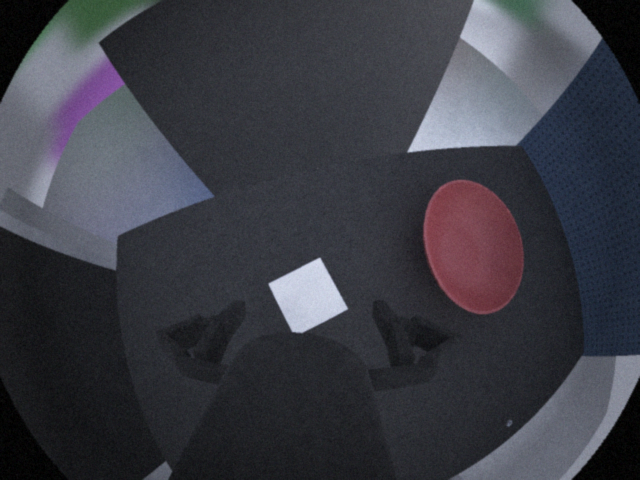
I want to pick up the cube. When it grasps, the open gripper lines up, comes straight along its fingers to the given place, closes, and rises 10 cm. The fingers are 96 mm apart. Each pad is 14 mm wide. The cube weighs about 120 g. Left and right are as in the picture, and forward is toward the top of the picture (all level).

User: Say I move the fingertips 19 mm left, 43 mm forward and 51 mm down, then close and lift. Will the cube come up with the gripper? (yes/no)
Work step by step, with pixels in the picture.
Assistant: Open fingertips: (247, 265) and (341, 265)
Their height above the table: 25 mm
Way in: clear.
The fingers overlap it by 32 mm from their tips.
They meet a corner or a slope.
That's too steep for friction to hold.
Answer: no

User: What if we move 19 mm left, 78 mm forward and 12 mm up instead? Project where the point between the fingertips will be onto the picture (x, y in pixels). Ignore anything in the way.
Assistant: (283, 206)

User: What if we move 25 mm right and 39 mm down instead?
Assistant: (337, 309)

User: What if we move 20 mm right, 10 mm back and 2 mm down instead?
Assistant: (335, 323)
